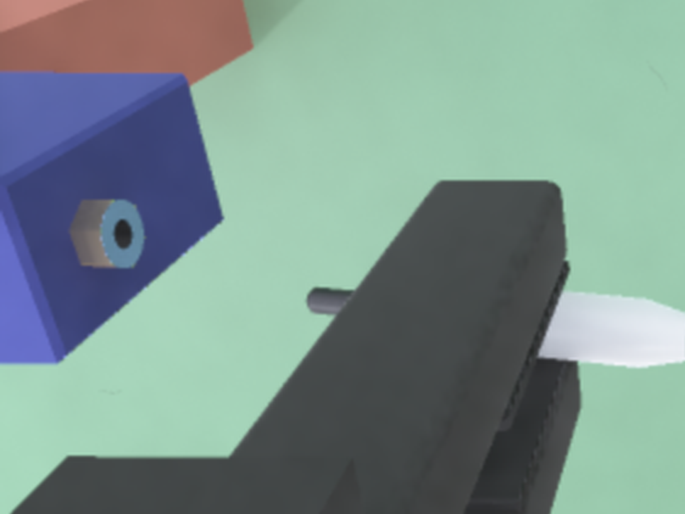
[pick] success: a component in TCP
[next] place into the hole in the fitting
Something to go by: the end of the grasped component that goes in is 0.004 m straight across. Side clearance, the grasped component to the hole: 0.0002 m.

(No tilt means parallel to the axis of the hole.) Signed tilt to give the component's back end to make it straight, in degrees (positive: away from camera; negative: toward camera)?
+8°
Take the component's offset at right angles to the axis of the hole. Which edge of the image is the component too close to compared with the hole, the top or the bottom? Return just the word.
bottom
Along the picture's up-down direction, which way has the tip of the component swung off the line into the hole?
Upward
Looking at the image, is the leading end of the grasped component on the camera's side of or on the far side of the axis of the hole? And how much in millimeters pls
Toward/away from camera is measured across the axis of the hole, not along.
far side, 5.1 mm
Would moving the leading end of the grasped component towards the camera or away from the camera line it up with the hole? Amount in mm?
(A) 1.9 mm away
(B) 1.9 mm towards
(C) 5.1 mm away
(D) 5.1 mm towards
D
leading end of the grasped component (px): (311, 299)
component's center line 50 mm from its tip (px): (638, 332)
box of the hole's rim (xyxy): [113, 218, 132, 249]
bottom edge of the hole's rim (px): (123, 249)
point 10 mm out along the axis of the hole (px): (192, 234)
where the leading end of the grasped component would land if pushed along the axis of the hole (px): (145, 298)
